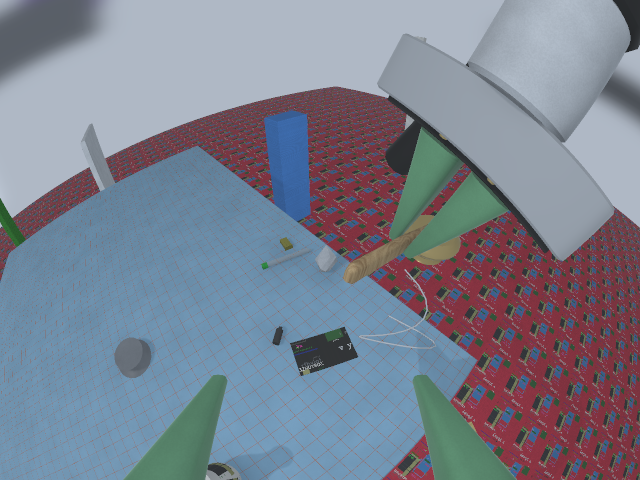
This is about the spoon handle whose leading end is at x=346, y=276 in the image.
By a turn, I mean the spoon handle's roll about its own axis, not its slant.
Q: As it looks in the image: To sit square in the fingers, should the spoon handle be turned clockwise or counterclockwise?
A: clockwise
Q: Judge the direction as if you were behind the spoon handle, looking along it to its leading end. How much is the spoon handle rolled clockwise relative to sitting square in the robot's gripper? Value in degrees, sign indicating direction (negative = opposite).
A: 17.6
